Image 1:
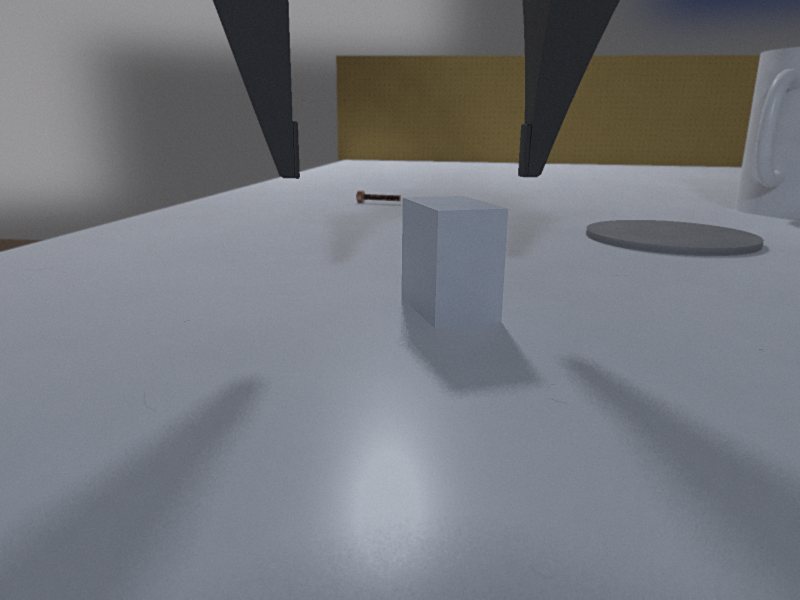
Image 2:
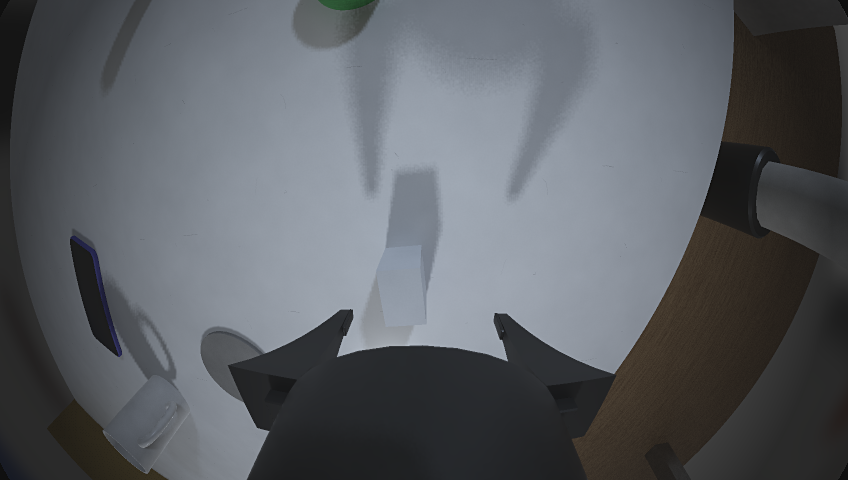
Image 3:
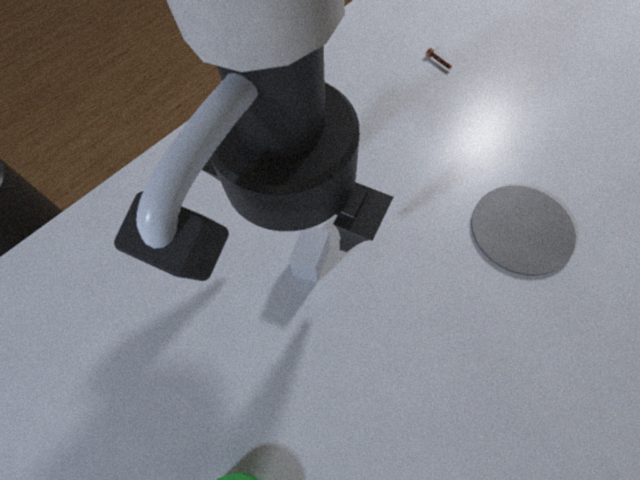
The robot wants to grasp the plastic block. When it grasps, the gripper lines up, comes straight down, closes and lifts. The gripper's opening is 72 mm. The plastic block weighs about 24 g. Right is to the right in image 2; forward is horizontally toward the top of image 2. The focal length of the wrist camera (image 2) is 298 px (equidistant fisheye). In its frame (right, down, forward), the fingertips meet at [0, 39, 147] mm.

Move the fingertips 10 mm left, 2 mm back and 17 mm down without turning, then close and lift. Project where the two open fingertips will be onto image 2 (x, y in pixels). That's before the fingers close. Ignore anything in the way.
[344, 301] and [471, 305]

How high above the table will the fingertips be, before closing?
26 mm

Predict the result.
It's held firmly, and lifts cleanly.

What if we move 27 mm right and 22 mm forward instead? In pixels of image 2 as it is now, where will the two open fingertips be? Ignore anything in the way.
[405, 274] and [550, 276]

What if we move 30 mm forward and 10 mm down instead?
[352, 251] and [495, 255]

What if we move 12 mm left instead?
[331, 312] and [471, 317]

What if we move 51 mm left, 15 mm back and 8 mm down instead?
[278, 323] and [396, 333]
